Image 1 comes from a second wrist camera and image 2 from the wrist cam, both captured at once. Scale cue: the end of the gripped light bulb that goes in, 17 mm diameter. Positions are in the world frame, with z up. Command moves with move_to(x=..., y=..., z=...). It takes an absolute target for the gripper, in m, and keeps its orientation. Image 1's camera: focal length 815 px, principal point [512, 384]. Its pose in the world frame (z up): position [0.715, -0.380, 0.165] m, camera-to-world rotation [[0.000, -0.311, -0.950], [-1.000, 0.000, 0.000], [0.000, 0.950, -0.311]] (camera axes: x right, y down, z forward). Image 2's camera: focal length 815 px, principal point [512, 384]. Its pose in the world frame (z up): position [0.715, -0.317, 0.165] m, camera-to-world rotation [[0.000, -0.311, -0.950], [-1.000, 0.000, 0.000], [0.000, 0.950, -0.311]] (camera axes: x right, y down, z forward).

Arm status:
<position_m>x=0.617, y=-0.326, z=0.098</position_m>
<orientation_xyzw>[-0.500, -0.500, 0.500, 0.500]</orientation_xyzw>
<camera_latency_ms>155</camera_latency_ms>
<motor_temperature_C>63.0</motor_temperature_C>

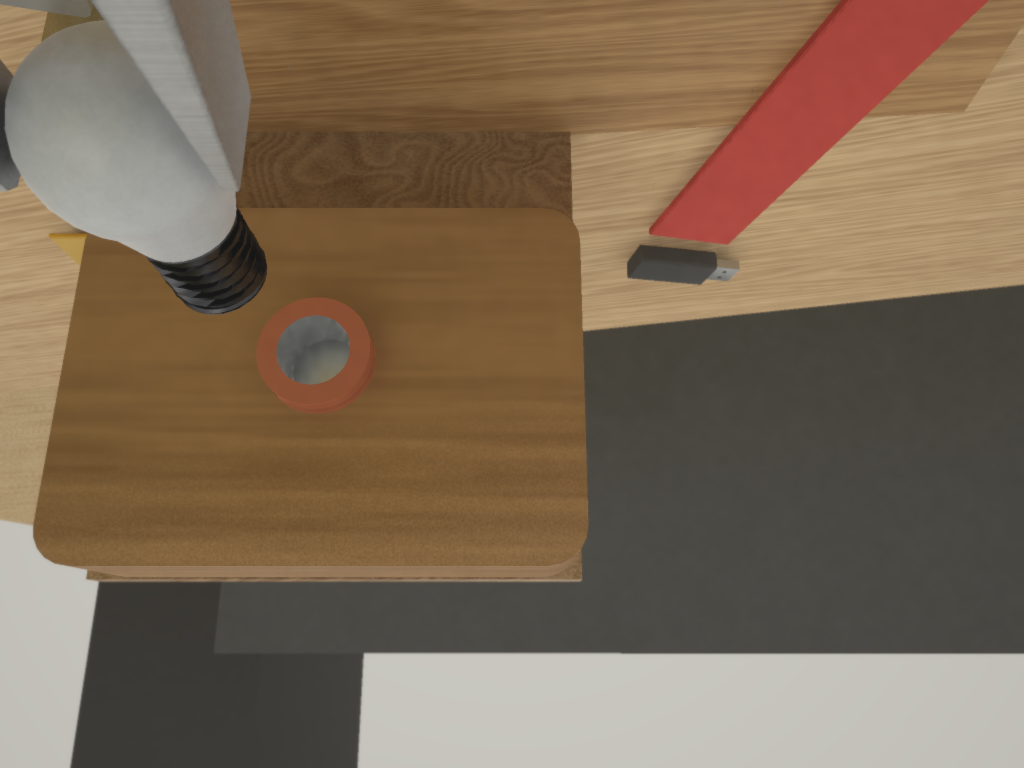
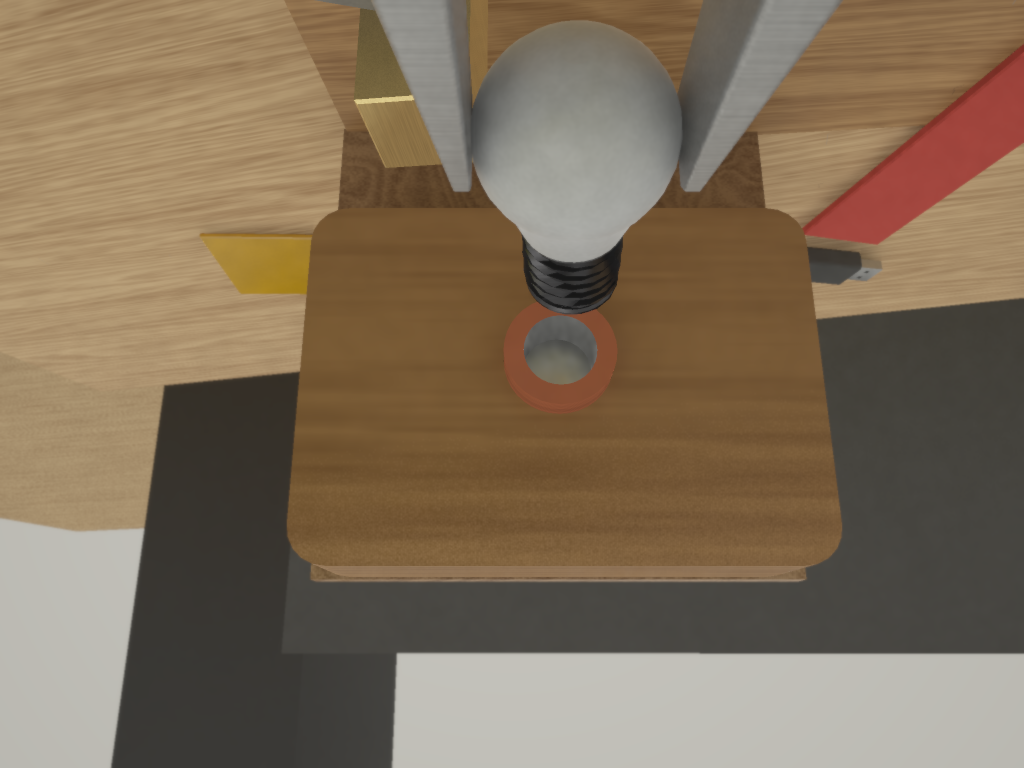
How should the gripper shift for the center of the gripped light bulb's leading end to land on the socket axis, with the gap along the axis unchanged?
move_to(x=0.617, y=-0.328, z=0.089)
